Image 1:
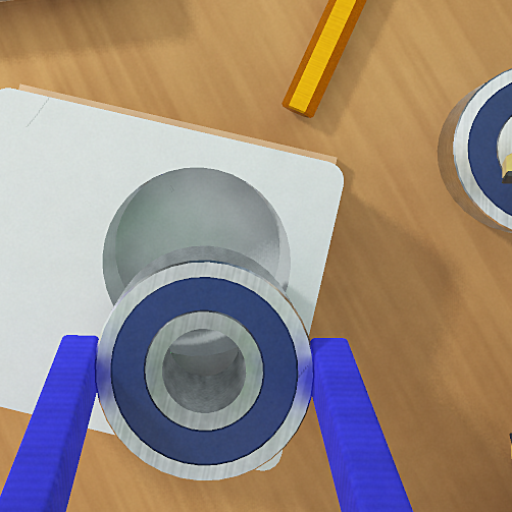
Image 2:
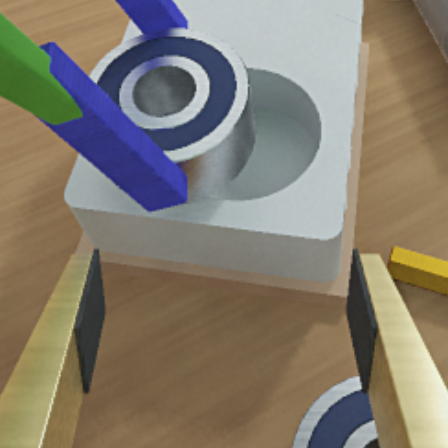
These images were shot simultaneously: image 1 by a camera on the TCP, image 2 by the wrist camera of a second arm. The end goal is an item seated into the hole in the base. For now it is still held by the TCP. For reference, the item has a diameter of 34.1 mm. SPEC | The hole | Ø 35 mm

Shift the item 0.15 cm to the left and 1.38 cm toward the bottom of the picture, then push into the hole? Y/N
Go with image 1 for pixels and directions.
No. That move goes the wrong way. Shift the item 0.15 cm to the left and 1.38 cm toward the top of the picture. Then push it straight in.
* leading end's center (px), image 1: [204, 340]
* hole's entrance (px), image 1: [196, 261]
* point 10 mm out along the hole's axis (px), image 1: [195, 271]
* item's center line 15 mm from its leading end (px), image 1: [204, 369]
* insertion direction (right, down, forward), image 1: [0.02, 0.02, 1.00]
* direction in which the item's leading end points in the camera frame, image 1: [0.02, 0.02, 1.00]
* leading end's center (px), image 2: [177, 134]
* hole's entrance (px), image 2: [241, 129]
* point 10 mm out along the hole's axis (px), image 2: [236, 102]
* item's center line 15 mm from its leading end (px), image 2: [164, 92]
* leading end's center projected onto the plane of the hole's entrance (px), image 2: [179, 140]
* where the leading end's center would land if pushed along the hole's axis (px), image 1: [204, 336]
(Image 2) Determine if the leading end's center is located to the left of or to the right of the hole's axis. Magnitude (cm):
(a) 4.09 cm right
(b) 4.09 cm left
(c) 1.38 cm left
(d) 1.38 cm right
c
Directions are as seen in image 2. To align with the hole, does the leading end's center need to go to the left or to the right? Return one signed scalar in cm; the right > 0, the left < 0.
1.38
